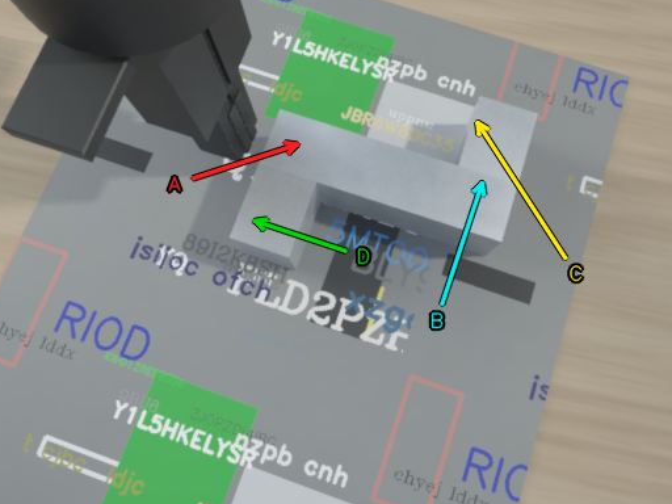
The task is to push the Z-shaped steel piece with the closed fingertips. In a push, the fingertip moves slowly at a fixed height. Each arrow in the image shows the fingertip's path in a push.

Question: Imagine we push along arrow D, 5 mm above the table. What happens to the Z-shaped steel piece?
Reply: It slides, and turns clockwise by about 15° (seen from above).
